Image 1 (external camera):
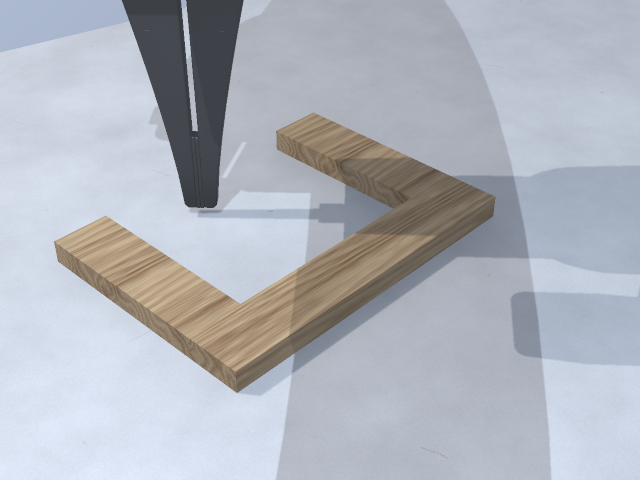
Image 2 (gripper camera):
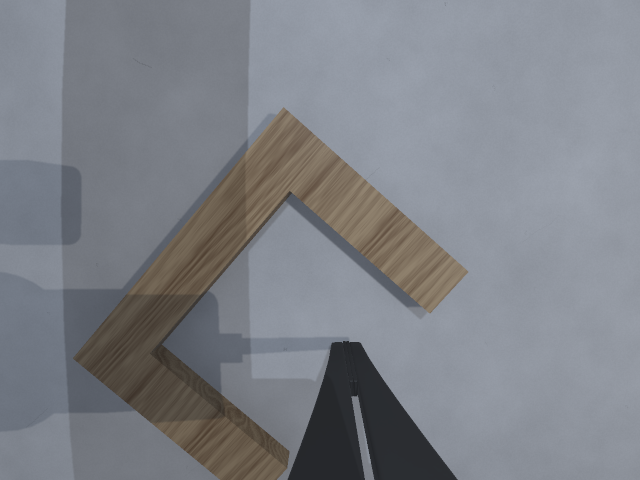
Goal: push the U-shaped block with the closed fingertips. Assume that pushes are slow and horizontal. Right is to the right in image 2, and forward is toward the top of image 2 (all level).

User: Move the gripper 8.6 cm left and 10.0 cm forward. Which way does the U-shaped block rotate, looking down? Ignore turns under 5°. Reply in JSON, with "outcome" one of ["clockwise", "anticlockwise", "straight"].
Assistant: {"outcome": "anticlockwise"}

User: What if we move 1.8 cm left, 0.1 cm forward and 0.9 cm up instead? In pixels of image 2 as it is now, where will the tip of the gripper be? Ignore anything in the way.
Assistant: (310, 352)
